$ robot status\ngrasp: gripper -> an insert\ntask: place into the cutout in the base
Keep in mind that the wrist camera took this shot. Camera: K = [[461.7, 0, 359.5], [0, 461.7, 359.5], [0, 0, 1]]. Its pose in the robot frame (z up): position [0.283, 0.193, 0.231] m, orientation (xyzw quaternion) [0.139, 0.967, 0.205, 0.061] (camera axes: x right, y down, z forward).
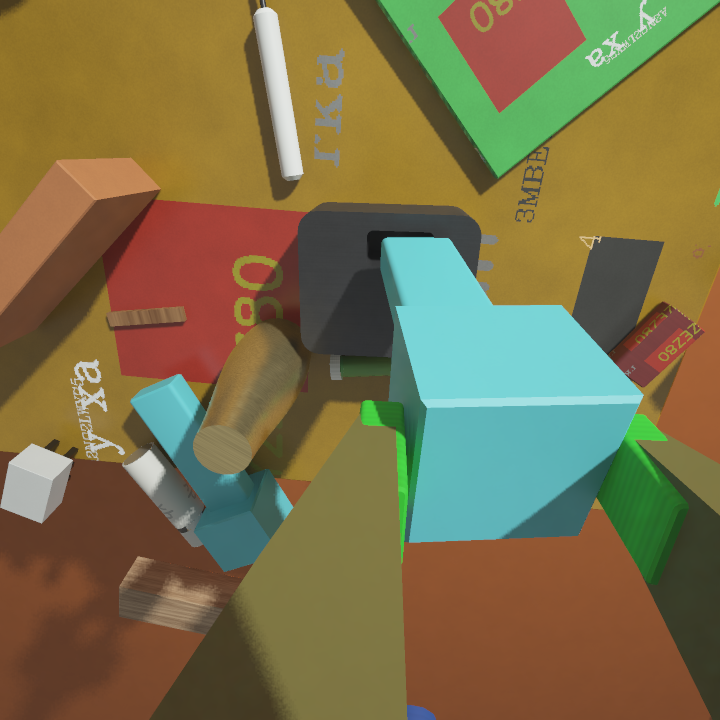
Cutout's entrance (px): [399, 249]
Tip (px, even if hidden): [414, 254]
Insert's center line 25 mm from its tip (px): [426, 280]
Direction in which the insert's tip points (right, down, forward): [-0.06, -0.56, 0.83]
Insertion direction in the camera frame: [0.06, -0.41, 0.91]
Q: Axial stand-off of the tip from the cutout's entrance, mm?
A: Hard to tell from nearly end-on: probably 4 to 25 mm. A look from the side would help.
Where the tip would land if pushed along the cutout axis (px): [413, 249]
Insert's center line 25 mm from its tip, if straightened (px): [418, 269]
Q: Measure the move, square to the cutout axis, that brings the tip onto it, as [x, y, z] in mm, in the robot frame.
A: [5.6, -1.8, 0.0]
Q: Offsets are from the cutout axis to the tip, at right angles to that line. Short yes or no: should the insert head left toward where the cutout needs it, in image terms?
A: Yes
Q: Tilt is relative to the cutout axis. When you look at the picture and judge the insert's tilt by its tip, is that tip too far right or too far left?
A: The tip is too far left.
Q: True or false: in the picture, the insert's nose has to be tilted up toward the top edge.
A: False
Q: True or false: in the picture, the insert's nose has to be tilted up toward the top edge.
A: False
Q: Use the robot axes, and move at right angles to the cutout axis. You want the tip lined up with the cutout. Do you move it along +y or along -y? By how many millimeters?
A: 1.8 mm -y
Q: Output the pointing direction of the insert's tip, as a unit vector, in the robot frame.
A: [0.07, -0.19, -0.98]
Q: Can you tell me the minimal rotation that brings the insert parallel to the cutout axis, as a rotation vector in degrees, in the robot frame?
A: [11, 4, 0]
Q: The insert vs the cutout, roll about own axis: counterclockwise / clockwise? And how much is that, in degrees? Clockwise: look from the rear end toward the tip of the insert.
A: 0°
